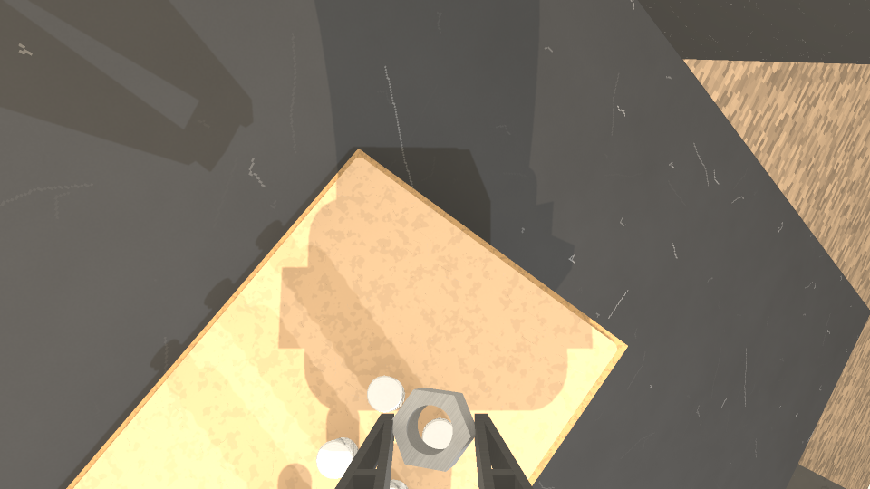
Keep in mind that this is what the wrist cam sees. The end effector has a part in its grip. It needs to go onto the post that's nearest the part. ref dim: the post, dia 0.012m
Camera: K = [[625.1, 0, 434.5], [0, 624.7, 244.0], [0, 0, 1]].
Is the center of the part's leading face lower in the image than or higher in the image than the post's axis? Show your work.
Leading end at [439, 425], post at [439, 438]
Gap along the axis ≈ 31.0 mm
Pushed straight on, it lands at [438, 422]
Its miss has a component of 16.3 px up in the image
Scale that way ≈ 3.23 px/mm
Offset = 16.3 / 3.23 = 5.0 mm
Final answer: Higher
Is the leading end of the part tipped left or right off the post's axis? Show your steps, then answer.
Leading end at [439, 425]
10 mm back along its center line: [429, 429]
If it were straight, that would be at [439, 426]
The difference has a component of 10.1 px left
At about 3.84 px/mm, that's 10.1 / 3.84 = 2.6 mm
Its back end leans asin(2.6 / 10) = 15° that way, so its leading end points right
Final answer: Right
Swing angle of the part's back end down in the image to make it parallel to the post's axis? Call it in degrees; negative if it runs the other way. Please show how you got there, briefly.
Leading end at [439, 425]
10 mm back along its center line: [429, 429]
If it were straight, that would be at [439, 426]
The difference has a component of 2.9 px down in the image
At about 4.0 px/mm, that's 2.9 / 4.0 = 0.7 mm
Its back end leans asin(0.7 / 10) = 4° that way, so its leading end points up in the image
Final answer: -4
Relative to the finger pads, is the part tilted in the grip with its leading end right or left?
Right
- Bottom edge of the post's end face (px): [439, 457]
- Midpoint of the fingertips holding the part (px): [434, 424]
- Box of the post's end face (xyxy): [422, 419, 457, 457]
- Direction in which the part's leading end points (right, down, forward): [0.26, 0.16, 0.95]
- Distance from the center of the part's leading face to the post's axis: 5.1 mm
